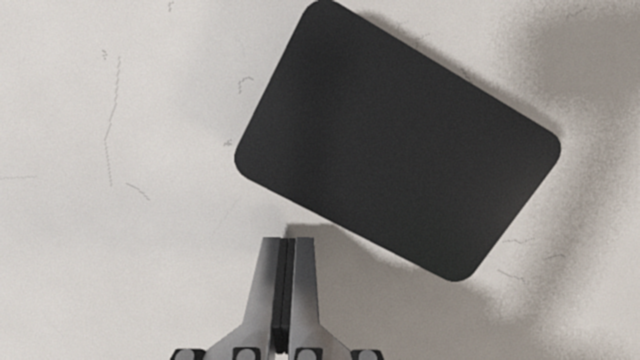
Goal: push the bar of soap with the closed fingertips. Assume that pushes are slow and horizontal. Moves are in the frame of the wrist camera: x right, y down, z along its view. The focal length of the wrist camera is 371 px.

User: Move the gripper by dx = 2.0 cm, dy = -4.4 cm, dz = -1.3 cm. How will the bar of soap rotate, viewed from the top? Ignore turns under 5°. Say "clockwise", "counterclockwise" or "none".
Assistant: clockwise

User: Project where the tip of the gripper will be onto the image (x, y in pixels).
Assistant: [350, 120]

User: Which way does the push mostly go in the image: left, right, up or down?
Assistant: up

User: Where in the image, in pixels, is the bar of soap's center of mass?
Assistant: [389, 147]

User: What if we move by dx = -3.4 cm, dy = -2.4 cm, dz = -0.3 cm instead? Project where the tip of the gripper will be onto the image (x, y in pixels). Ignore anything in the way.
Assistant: [189, 184]

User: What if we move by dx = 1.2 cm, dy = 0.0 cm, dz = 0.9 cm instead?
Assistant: [323, 248]

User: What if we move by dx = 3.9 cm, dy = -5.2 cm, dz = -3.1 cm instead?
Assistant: [426, 79]
